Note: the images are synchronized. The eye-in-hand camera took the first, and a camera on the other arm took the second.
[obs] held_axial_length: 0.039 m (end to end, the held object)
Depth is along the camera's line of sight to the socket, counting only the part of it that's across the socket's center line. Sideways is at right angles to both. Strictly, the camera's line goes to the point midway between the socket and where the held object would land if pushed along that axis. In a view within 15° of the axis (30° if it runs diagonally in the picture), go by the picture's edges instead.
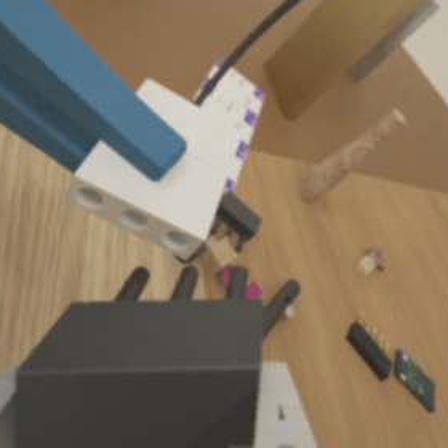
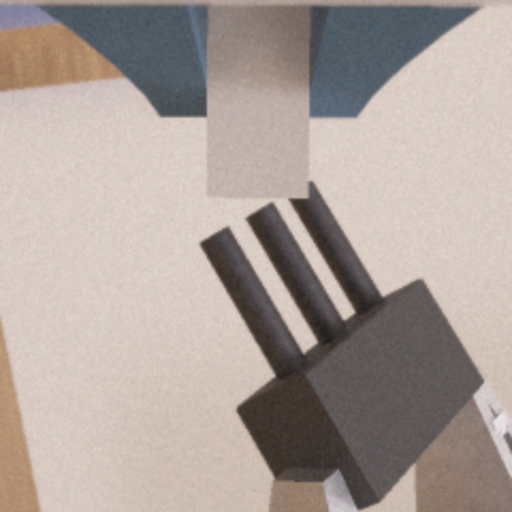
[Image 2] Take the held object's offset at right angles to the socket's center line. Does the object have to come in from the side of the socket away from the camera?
Yes
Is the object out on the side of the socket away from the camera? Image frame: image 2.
Yes
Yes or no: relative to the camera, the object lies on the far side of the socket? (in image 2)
Yes
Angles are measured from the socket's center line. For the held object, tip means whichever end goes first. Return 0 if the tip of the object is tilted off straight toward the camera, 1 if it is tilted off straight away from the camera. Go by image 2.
1
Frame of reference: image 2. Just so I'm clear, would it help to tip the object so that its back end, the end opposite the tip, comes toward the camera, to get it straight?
No
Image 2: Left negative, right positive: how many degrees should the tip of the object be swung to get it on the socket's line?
31°
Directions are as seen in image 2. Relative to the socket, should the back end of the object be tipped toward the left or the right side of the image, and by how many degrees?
Toward the left side, 31 degrees
